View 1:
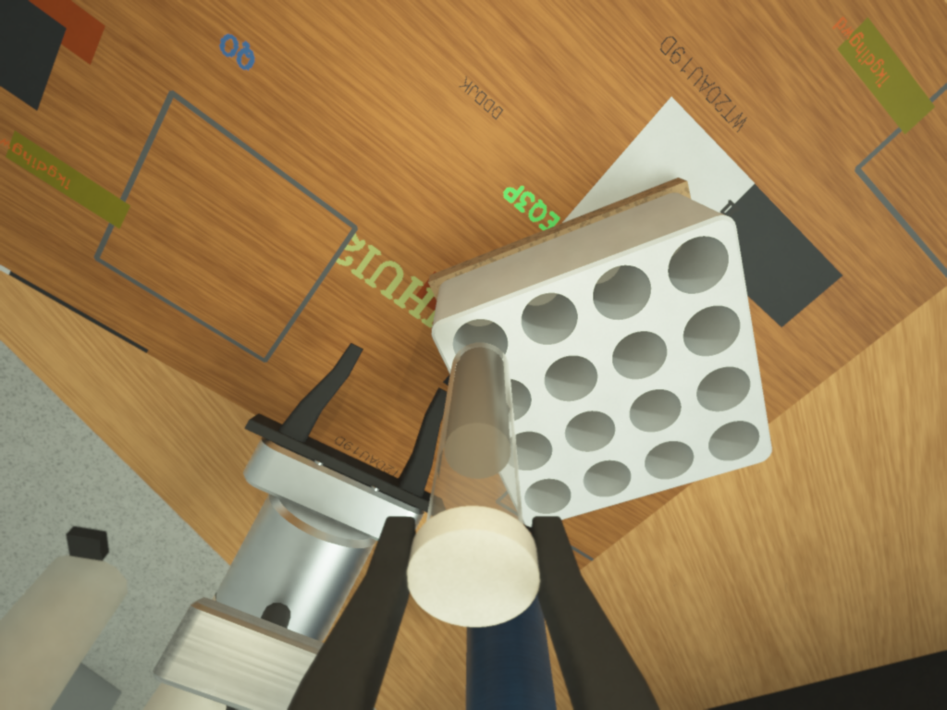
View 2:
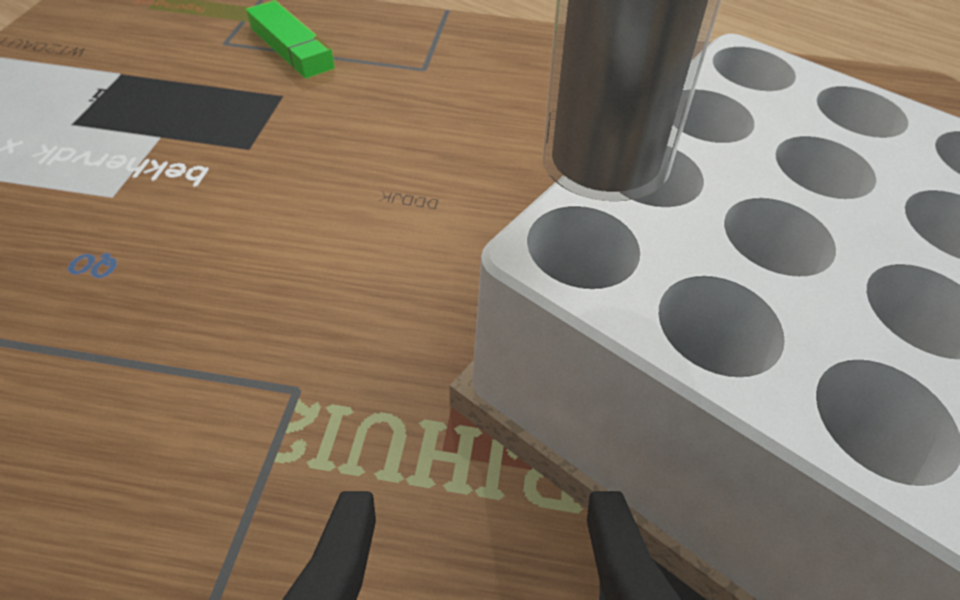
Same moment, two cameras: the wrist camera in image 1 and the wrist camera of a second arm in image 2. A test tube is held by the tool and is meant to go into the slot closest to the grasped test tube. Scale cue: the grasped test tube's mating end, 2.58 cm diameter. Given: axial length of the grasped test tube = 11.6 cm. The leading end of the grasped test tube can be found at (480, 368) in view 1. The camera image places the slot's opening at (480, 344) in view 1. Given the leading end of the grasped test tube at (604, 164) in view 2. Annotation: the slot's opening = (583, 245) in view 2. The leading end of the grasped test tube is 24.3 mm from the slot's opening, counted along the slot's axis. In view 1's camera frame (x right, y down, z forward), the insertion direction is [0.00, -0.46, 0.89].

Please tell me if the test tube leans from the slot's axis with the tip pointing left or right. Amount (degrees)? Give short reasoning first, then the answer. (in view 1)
Tip at (480, 368)
50 mm back along its center line: (478, 428)
If it were straight, that would be at (482, 435)
The difference has a component of 3.7 px left
At about 2.81 px/mm, that's 3.7 / 2.81 = 1.3 mm
Its back end leans asin(1.3 / 50) = 1° that way, so its tip points right
So: 1° right
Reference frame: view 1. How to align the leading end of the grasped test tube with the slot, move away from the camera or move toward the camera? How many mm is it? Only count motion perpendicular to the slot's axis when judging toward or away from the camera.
0.0 mm
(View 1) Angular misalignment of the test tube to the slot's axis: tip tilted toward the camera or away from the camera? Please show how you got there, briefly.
Tip at (480, 368)
50 mm back along its center line: (478, 428)
If it were straight, that would be at (482, 435)
The difference has a component of 7.3 px toward the camera
At about 2.3 px/mm, that's 7.3 / 2.3 = 3.2 mm
Its back end leans asin(3.2 / 50) = 4° that way, so its tip points away from the camera
So: away
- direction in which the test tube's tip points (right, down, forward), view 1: [0.03, -0.40, 0.92]
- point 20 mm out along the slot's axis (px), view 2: (601, 179)
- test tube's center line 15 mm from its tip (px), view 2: (617, 97)
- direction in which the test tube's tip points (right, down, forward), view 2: [0.01, 0.64, 0.77]
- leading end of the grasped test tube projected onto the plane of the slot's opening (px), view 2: (582, 245)
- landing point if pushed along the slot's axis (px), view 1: (479, 344)
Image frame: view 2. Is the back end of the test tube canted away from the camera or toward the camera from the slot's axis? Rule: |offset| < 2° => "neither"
neither
